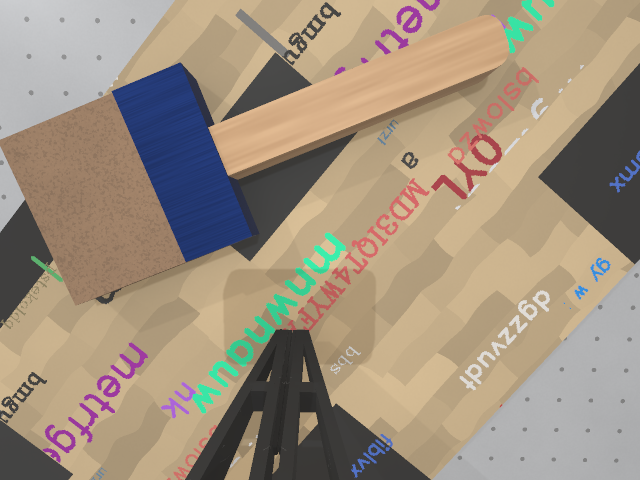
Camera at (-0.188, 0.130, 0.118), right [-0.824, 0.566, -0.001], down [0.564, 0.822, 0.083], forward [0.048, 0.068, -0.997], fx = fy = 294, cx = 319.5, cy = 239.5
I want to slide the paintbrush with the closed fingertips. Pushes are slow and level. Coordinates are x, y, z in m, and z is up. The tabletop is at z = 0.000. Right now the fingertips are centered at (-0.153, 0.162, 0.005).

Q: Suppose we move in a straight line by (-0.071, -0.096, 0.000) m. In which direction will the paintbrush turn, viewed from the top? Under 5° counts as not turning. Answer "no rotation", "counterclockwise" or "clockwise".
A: counterclockwise

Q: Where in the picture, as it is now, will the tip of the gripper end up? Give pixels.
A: (302, 15)

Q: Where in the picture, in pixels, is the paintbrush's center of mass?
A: (210, 160)

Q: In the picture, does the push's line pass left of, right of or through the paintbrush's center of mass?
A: Right of it

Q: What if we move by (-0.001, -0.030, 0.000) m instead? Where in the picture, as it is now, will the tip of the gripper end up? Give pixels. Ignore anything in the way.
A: (251, 270)
